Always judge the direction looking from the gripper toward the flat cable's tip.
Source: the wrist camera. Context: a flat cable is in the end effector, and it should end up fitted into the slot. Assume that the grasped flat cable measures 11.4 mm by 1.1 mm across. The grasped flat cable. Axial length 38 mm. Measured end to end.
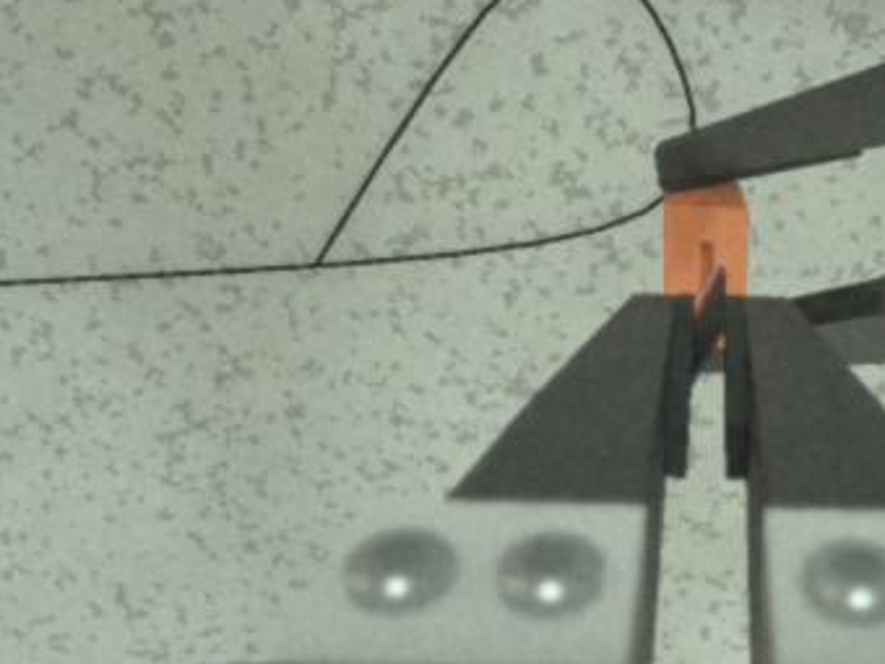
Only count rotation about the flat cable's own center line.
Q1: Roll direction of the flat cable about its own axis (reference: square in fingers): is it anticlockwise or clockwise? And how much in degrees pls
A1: Clockwise, 27.3°
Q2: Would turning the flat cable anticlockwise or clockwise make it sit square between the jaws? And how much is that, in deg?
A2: Anticlockwise, 27.3°
